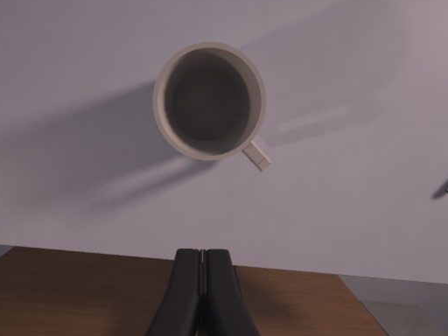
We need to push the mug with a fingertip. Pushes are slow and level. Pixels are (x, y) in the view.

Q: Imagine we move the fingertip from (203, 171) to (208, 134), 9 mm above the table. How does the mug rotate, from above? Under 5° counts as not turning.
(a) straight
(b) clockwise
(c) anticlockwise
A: a
